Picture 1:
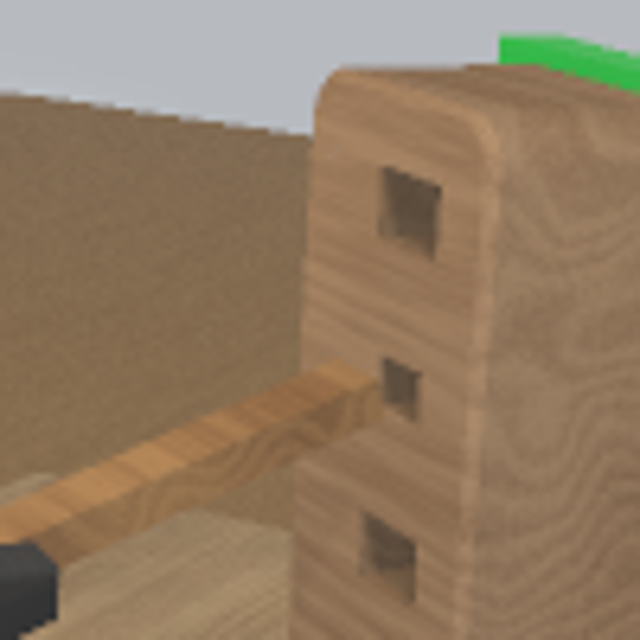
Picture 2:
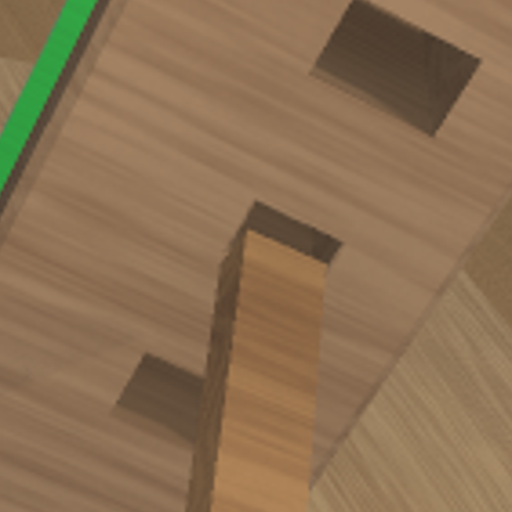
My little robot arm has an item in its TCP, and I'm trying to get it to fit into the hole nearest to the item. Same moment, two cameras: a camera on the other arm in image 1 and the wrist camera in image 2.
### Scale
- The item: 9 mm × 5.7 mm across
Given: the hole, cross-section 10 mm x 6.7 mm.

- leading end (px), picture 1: [360, 388]
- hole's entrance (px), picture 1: [397, 390]
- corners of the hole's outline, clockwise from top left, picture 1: [378, 354], [419, 375], [416, 426], [375, 404]
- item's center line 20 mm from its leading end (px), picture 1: [228, 448]
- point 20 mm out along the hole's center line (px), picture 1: [257, 406]
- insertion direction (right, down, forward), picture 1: [0.77, -0.10, 0.63]
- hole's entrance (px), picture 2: [283, 249]
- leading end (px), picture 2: [273, 263]
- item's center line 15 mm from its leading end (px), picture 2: [261, 373]
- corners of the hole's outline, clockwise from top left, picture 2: [255, 202], [342, 244], [311, 293], [225, 253]
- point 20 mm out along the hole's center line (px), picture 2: [276, 350]
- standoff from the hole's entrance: 0.5 cm
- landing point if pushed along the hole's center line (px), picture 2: [275, 241]
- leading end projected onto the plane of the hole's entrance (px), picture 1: [392, 385]
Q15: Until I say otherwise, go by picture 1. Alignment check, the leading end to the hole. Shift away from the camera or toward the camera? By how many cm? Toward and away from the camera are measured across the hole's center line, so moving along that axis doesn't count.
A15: toward, 0.1 cm
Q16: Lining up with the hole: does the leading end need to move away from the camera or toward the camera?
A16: toward
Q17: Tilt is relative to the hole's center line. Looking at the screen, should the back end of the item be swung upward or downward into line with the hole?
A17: upward
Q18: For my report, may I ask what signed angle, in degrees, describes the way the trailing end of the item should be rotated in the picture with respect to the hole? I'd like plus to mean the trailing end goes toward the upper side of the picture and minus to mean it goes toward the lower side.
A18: +15°
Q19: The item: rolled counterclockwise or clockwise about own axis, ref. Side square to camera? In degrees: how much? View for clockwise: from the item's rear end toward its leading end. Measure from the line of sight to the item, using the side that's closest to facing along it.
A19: Can't tell exactly from this view: somewhere between 57° clockwise and 15° clockwise. I'd look again from closer, or from another side.
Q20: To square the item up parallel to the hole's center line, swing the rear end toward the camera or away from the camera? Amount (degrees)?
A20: 0°
